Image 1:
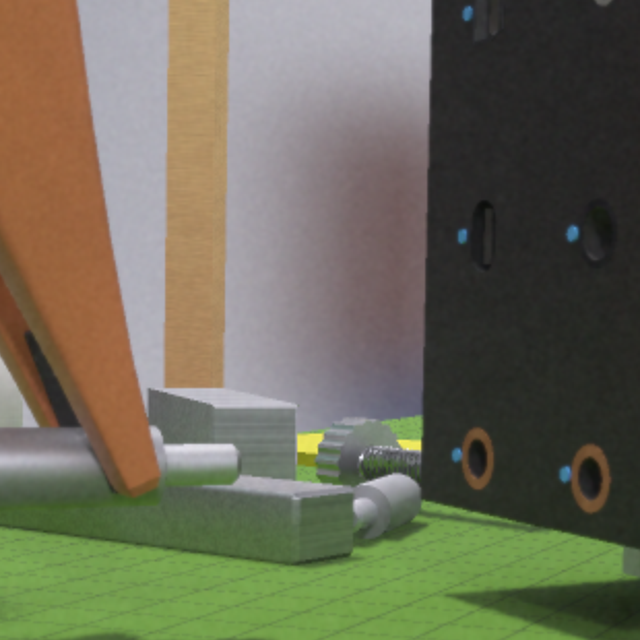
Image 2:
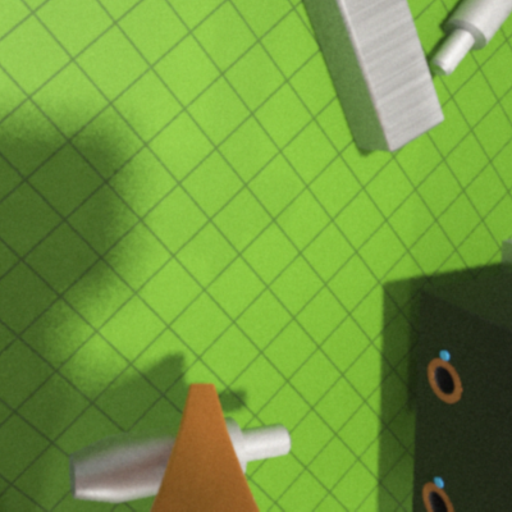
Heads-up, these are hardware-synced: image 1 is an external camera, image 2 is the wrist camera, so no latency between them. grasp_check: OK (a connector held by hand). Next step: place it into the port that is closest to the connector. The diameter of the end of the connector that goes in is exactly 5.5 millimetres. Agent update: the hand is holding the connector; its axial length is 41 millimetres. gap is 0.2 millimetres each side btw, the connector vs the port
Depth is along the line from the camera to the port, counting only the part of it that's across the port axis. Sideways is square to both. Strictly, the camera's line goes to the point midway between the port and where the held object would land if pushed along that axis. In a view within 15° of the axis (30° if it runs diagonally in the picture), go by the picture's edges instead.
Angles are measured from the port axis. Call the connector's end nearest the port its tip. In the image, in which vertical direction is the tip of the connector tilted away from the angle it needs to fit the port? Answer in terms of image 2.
Down
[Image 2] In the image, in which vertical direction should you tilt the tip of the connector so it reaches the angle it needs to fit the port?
Up
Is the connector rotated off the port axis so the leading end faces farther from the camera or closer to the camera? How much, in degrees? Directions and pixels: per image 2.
Farther, 2.7 degrees
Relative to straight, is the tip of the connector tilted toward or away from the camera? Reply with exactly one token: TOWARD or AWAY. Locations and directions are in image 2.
AWAY
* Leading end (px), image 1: [236, 464]
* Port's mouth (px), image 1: [477, 458]
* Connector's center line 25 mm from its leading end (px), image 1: [43, 468]
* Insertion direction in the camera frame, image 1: [0.81, -0.02, 0.58]
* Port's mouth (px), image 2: [444, 380]
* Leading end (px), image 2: [285, 437]
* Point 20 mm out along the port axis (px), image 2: [366, 399]
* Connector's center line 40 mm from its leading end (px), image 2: [76, 474]
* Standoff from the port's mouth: 39.0 mm
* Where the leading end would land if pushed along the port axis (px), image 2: [445, 395]
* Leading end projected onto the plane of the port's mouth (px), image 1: [488, 456]
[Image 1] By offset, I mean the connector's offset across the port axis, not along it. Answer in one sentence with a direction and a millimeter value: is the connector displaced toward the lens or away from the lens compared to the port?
It is displaced 3.3 mm toward the lens.
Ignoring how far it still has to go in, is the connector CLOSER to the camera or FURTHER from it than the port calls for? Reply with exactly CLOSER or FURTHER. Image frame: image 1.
CLOSER
